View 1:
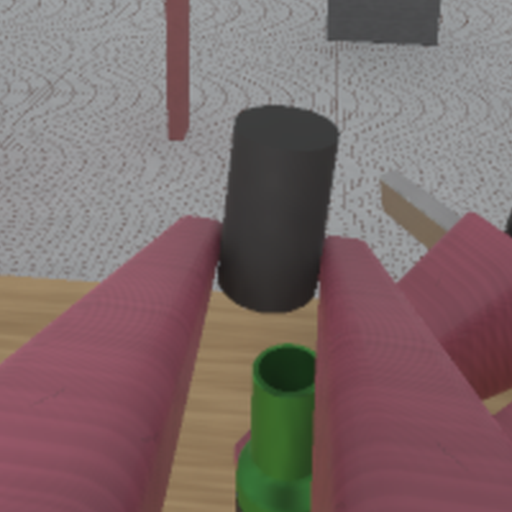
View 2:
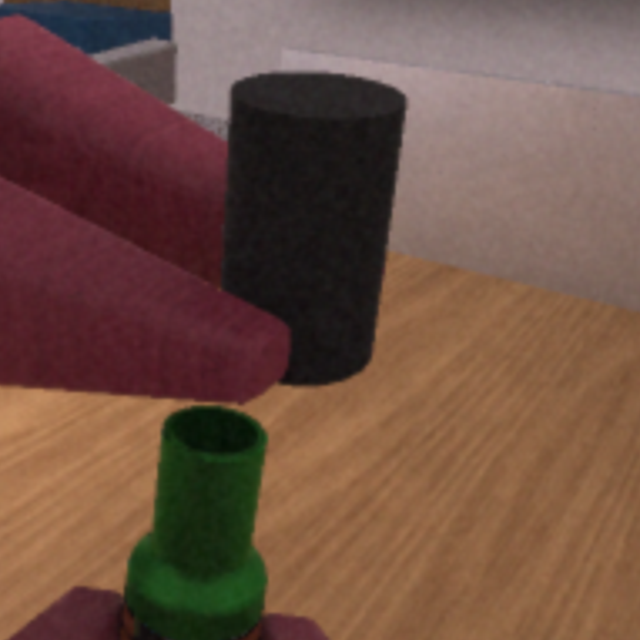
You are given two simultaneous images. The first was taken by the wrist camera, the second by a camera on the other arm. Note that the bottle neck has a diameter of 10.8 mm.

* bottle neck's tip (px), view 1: (289, 368)
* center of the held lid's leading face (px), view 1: (267, 281)
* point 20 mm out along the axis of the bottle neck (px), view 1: (291, 243)
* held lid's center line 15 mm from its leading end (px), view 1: (278, 190)
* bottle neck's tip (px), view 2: (215, 430)
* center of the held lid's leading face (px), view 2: (294, 346)
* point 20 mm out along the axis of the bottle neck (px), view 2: (238, 244)
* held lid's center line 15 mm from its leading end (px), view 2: (308, 202)
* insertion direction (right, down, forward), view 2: [-0.10, 0.92, 0.38]
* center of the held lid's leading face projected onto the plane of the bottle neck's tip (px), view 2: (280, 436)
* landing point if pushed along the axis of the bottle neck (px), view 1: (266, 340)

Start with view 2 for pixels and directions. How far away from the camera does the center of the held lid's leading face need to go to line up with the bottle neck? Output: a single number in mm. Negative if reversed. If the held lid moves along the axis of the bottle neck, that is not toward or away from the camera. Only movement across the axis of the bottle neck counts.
-1

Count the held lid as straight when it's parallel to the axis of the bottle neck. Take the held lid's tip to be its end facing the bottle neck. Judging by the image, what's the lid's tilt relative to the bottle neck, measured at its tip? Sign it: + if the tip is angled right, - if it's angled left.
3.3°

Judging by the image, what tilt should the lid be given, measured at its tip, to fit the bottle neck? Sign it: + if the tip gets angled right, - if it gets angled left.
-3.3°

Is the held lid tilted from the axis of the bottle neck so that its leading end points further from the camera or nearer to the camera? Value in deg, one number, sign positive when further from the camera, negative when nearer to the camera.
5.0

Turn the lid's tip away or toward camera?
toward
